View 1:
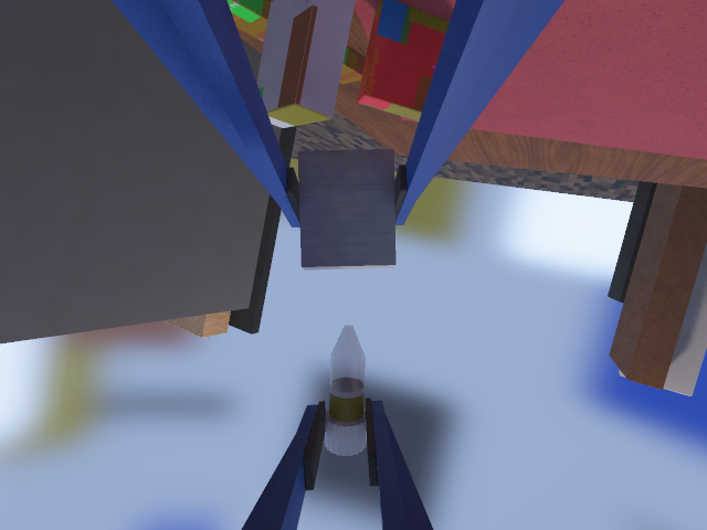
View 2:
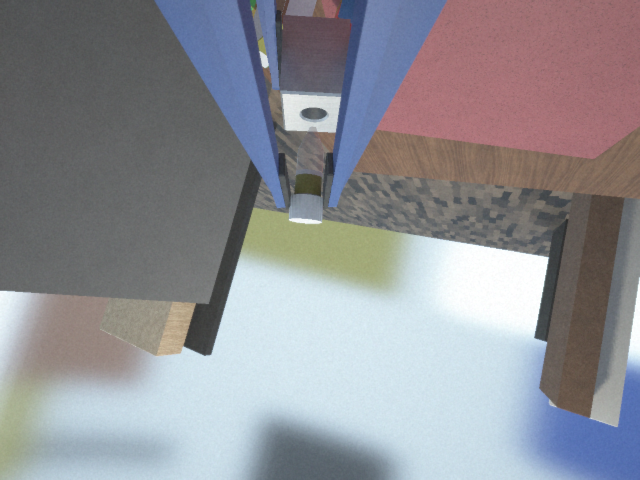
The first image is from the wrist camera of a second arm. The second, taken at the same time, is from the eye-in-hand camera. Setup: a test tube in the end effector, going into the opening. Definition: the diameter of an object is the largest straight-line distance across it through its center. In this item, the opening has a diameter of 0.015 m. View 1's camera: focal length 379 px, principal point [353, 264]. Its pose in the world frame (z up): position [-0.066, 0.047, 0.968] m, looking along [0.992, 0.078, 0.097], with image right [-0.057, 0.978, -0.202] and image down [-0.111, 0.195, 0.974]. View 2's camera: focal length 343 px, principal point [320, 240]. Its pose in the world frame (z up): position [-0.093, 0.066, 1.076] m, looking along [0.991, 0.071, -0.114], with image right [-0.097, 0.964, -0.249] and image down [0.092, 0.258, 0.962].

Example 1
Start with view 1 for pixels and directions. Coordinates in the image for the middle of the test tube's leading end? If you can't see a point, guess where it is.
[348, 326]
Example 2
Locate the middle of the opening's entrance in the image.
[349, 265]
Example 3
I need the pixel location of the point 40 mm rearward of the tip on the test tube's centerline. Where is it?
[345, 426]
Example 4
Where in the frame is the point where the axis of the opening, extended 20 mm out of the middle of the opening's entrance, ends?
[350, 310]
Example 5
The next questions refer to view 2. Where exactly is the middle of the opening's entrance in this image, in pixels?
[314, 115]
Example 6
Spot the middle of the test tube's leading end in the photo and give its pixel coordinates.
[313, 128]
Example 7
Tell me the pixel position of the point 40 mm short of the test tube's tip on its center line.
[306, 207]
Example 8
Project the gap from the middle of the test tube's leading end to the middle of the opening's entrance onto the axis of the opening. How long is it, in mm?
20.8 mm
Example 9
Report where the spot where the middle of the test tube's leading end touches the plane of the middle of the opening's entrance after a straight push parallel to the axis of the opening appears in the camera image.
[314, 89]
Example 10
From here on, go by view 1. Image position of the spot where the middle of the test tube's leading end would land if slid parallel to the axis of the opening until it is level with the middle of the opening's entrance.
[347, 270]
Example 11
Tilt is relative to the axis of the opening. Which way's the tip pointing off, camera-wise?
Toward the camera.
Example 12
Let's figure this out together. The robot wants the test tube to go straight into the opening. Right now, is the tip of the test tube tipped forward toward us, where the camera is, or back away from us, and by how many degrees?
Forward toward us, 4 degrees.
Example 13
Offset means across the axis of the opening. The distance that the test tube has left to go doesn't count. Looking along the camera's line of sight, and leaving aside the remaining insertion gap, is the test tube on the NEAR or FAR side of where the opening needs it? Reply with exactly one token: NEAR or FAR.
NEAR
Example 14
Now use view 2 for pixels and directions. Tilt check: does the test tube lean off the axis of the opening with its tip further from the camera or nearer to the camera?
nearer
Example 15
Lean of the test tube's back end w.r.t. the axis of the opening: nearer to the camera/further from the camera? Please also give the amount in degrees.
further, 4°
